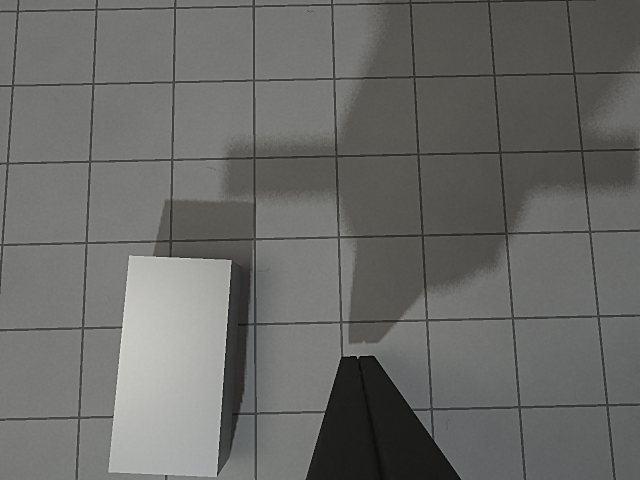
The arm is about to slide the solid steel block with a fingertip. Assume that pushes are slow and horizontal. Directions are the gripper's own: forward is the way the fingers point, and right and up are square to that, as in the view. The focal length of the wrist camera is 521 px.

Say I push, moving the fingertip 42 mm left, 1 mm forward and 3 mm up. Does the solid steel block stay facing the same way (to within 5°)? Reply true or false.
true

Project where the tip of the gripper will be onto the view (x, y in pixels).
[203, 362]

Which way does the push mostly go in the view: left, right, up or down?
left

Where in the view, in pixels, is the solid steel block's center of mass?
[181, 360]

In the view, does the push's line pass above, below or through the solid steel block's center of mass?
Through it
